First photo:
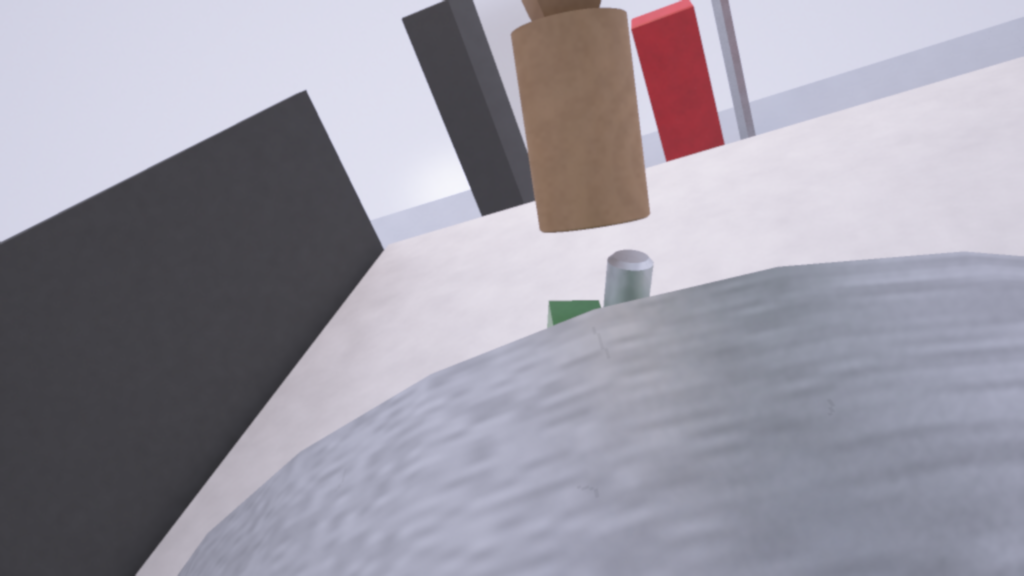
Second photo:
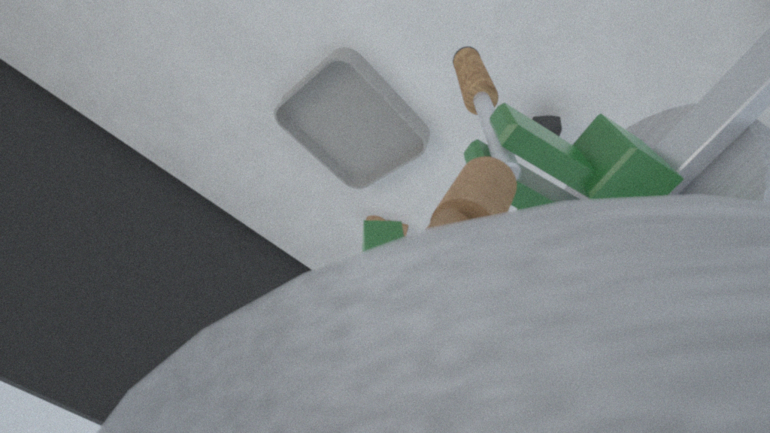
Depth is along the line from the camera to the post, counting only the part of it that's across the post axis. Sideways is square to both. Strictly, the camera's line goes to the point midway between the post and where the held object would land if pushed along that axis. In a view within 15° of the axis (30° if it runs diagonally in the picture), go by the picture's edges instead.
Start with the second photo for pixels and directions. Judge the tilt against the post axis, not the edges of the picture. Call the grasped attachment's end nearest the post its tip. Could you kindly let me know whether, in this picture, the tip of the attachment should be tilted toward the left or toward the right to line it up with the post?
The tip should be tilted toward the left.
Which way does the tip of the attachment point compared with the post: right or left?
Right
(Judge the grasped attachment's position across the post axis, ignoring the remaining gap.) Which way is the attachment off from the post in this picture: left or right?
left
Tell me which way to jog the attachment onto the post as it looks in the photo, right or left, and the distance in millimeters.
Right, 6 millimeters
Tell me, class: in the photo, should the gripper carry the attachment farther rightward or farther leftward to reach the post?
It should carry it farther rightward.
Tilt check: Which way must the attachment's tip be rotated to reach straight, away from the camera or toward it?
The tip must be rotated 8° toward the camera.
